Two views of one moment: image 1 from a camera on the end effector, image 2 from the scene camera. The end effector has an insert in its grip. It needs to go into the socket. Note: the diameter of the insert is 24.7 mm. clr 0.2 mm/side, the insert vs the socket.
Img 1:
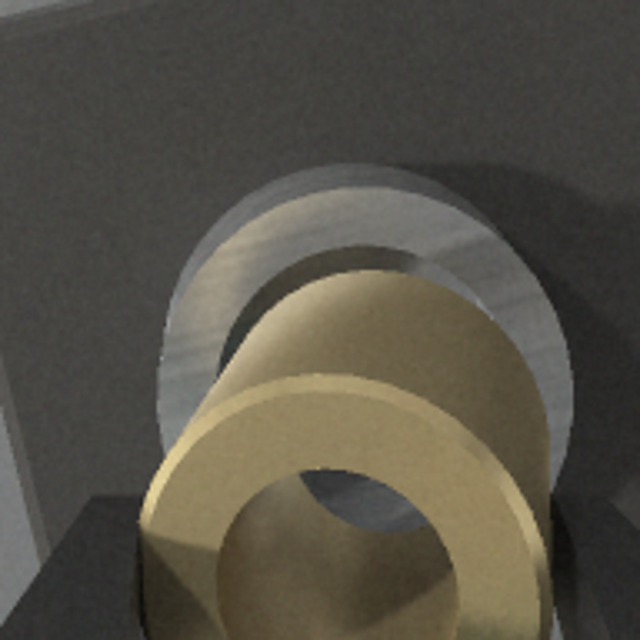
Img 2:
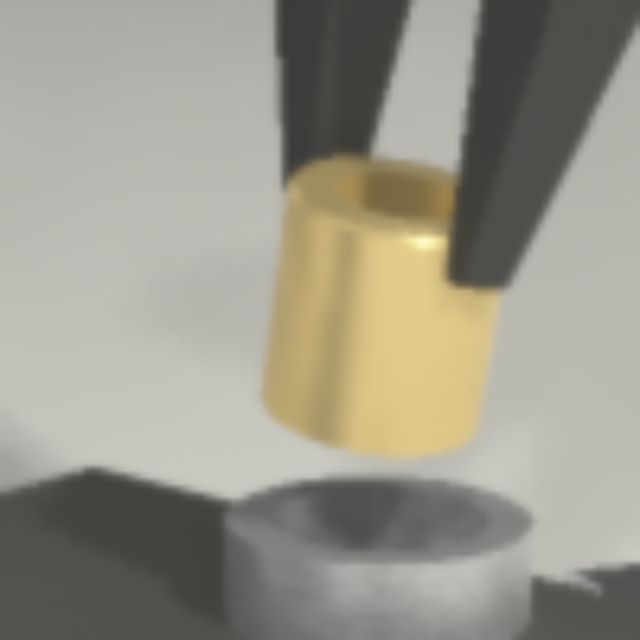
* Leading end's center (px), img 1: (381, 436)
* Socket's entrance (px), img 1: (365, 396)
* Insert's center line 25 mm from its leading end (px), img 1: (336, 589)
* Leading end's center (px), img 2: (370, 408)
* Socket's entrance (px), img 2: (380, 518)
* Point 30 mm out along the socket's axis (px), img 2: (383, 259)
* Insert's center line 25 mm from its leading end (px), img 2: (401, 200)
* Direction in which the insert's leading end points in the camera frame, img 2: [-0.19, 0.87, 0.45]
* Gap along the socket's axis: 13 mm
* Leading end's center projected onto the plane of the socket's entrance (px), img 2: (369, 520)
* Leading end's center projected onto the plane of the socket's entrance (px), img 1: (366, 379)
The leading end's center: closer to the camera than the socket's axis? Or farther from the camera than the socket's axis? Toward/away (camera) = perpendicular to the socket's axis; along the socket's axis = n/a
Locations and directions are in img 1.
Closer
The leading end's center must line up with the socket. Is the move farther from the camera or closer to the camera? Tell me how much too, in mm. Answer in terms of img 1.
Farther, 1 mm
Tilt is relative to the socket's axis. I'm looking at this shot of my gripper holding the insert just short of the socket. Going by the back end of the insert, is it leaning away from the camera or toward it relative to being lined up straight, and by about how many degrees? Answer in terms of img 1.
Toward the camera, 3°
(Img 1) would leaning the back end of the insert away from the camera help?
yes
